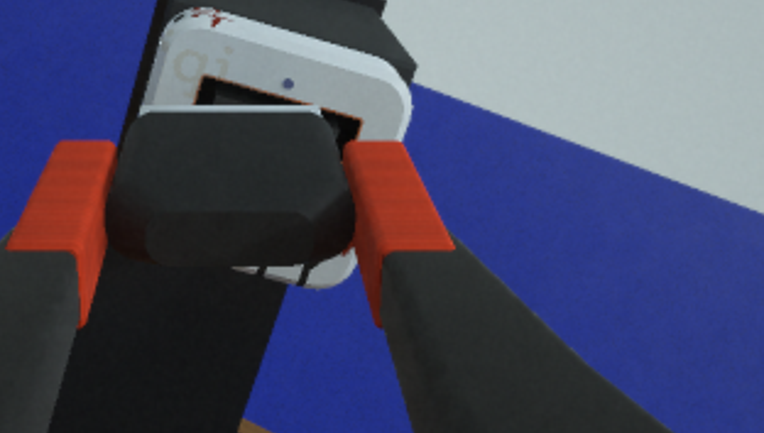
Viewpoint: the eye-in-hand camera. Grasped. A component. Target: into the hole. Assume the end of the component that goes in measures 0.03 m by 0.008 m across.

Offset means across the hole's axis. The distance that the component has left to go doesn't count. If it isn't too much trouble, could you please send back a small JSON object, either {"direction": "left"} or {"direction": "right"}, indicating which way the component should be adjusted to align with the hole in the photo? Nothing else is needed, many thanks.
{"direction": "right"}
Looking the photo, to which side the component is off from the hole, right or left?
Left
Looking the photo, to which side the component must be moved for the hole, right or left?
Right
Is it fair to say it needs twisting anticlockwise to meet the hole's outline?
No
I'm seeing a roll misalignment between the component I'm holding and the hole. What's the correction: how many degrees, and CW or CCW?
16° CW
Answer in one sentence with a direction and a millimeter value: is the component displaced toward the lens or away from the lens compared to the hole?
It is displaced 4 mm toward the lens.
